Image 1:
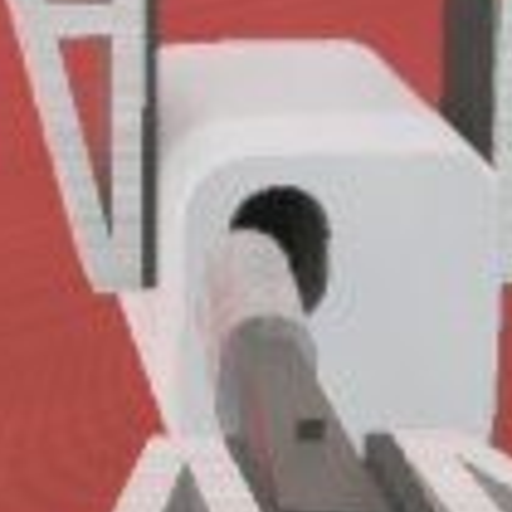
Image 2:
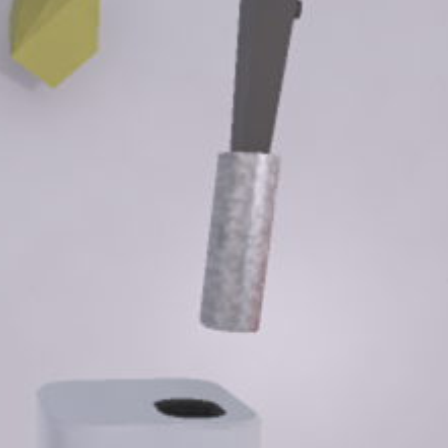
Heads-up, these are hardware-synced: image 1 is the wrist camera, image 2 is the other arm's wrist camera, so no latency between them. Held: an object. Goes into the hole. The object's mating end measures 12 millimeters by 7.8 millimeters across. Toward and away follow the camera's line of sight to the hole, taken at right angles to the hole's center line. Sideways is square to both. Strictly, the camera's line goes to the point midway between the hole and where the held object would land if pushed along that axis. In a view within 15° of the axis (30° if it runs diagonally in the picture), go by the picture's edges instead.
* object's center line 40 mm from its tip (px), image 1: (283, 455)
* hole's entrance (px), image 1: (278, 256)
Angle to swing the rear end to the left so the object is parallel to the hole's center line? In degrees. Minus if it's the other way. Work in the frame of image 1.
-4
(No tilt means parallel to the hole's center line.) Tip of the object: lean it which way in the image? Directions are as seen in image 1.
Left
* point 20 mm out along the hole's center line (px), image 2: (193, 274)
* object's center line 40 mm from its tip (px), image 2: (263, 40)
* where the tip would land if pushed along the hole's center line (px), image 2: (224, 407)
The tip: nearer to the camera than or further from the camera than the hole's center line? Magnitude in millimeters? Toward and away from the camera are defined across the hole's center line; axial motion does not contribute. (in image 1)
nearer, 2.9 mm
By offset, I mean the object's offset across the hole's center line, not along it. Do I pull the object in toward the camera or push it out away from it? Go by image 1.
Push it out away from the camera, 2.9 mm.
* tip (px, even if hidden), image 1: (242, 293)
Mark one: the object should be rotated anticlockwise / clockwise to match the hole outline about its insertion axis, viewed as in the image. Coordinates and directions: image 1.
anticlockwise
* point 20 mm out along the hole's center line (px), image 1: (317, 322)
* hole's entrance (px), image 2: (189, 408)
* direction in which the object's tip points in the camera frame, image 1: [0.06, -0.28, 0.96]
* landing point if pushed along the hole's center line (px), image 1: (221, 254)
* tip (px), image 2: (228, 327)
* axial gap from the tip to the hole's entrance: 12.2 mm
